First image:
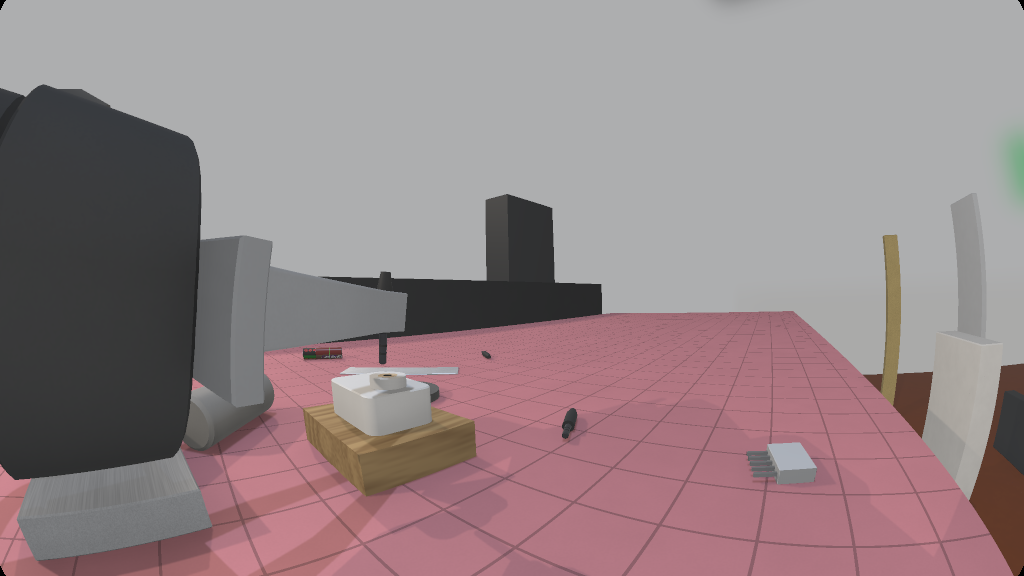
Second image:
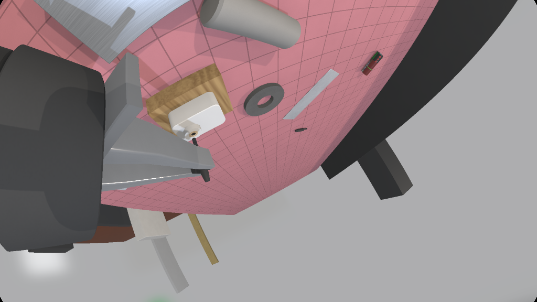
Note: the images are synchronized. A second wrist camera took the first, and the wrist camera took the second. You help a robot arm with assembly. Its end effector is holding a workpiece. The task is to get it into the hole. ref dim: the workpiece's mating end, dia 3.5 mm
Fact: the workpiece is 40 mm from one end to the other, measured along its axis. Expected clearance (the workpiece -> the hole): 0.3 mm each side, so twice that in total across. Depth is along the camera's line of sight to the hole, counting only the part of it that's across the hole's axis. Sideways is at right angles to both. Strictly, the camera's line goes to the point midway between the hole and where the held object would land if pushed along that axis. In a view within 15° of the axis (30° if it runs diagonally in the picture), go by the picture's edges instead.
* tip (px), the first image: (382, 363)
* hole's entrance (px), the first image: (387, 375)
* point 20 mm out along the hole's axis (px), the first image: (385, 330)
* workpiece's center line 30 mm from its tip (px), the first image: (384, 295)
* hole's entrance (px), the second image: (193, 134)
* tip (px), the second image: (193, 138)
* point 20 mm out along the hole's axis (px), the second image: (200, 152)
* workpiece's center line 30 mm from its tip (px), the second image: (203, 169)
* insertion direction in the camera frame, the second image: [-0.48, -0.83, 0.30]
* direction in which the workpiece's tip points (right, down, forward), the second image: [-0.41, -0.87, 0.28]
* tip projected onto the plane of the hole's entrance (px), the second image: (191, 133)
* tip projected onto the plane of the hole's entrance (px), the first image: (383, 376)
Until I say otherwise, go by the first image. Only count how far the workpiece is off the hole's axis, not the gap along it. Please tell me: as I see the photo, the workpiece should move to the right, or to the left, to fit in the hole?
To the right
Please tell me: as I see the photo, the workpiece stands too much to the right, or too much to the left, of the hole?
Too much to the left
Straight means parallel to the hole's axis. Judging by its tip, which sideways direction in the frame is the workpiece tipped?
Left
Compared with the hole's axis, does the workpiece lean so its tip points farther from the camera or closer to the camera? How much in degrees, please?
farther, 3°
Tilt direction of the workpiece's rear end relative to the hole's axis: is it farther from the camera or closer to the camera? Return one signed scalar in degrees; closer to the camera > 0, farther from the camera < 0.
3
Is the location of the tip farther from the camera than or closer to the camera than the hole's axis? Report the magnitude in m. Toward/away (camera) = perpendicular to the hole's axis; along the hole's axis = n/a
closer, 0.0018 m
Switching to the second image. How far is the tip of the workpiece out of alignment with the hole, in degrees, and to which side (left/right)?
4 degrees, right
